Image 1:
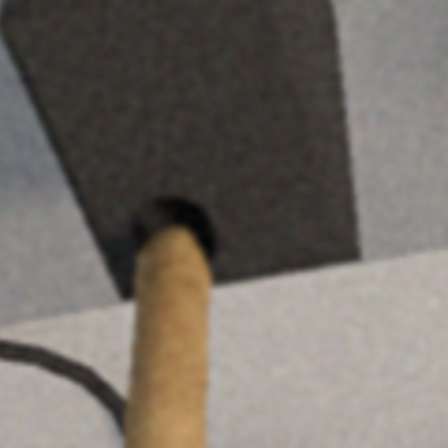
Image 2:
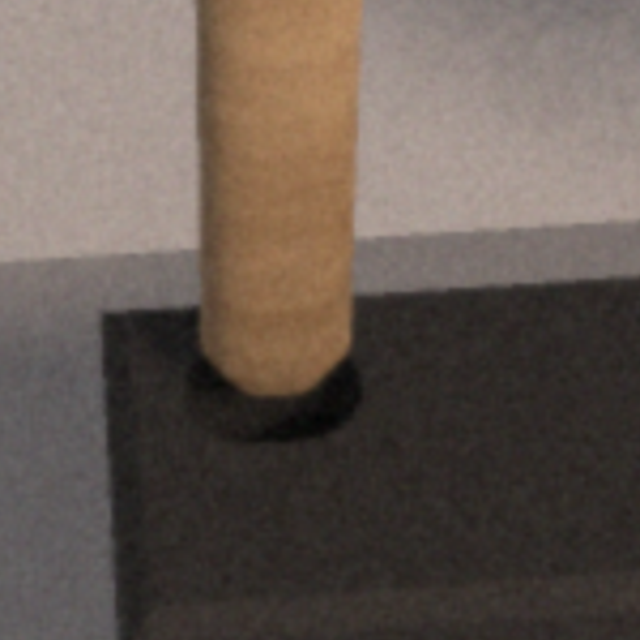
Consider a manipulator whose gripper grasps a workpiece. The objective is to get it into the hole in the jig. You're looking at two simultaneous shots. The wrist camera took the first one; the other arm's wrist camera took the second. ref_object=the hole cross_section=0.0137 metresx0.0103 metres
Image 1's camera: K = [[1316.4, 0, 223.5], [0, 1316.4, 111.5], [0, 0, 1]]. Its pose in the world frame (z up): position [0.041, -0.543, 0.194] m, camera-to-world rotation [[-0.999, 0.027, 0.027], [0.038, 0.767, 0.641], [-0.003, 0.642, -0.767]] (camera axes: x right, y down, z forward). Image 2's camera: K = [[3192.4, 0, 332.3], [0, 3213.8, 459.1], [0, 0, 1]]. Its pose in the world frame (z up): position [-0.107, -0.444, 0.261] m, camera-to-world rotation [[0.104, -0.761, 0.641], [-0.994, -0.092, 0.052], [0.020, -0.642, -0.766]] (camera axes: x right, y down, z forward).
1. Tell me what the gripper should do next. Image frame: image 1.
It's lined up and straight, so push it straight in.
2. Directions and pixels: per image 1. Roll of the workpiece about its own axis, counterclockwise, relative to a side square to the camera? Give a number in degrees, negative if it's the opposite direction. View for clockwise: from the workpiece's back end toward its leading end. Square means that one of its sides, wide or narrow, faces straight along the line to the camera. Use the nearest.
18
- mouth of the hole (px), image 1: (174, 234)
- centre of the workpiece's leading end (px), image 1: (175, 247)
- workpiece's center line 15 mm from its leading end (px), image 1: (171, 341)
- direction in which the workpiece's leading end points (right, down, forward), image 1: [0.01, -0.64, 0.77]
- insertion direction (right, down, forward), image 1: [0.00, -0.64, 0.77]
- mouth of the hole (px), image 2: (273, 390)
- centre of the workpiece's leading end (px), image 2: (275, 371)
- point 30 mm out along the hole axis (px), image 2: (276, 101)
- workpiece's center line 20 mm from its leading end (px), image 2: (277, 181)
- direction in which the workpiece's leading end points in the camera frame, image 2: [-0.02, 0.65, 0.76]
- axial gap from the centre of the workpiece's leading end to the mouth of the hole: 2.4 mm
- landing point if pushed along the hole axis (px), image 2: (275, 392)
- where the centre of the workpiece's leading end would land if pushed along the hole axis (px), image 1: (176, 233)
